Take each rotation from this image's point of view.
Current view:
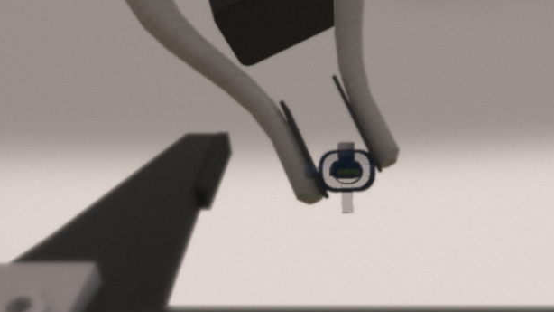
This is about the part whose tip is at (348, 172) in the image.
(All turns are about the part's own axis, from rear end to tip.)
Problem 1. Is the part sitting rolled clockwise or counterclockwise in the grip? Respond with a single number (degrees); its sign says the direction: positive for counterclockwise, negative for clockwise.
-25
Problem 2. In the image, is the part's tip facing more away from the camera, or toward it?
toward
